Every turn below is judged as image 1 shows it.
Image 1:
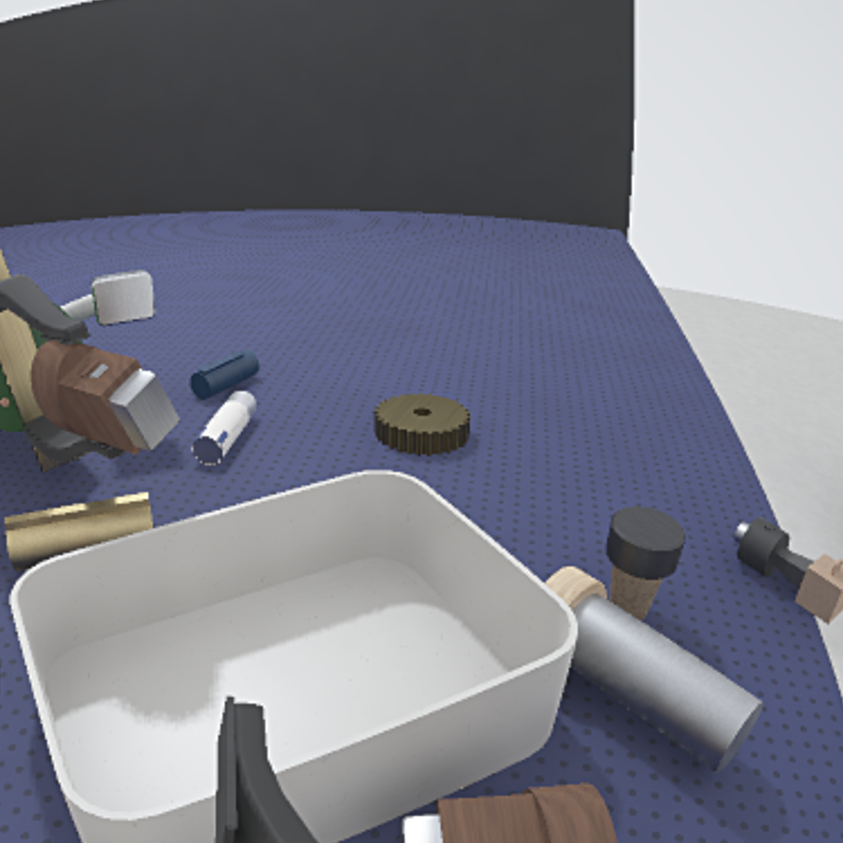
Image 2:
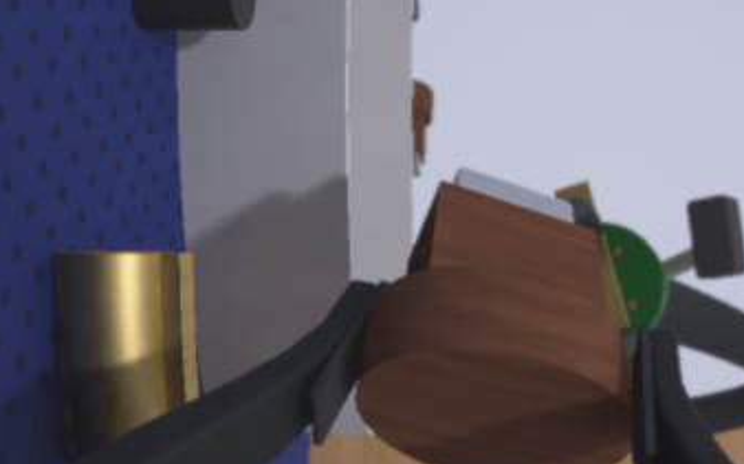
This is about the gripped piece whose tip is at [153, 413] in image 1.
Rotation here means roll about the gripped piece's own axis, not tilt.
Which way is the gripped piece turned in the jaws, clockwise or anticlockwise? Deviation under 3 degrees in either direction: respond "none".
anticlockwise
